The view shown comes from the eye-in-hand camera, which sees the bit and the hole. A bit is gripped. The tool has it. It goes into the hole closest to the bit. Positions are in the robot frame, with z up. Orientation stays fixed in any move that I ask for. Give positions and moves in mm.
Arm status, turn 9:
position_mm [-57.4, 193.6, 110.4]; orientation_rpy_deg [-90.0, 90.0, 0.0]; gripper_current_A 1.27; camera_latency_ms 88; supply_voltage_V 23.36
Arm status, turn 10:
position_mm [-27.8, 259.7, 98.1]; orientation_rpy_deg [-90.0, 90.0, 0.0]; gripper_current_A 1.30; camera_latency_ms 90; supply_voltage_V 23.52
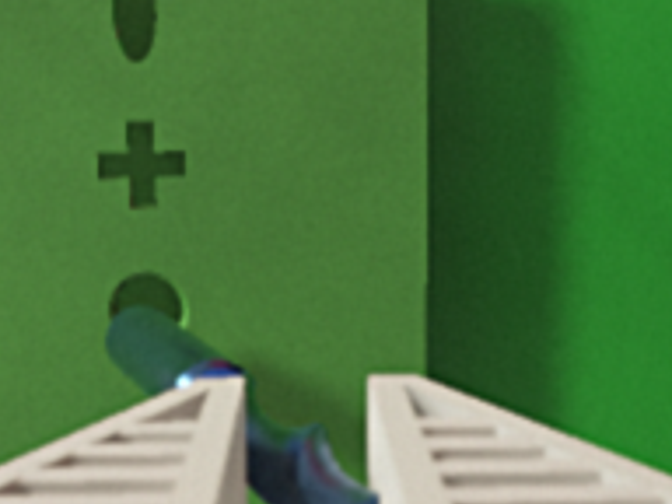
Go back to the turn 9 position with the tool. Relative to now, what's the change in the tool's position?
[-29.6, -66.1, 12.3]
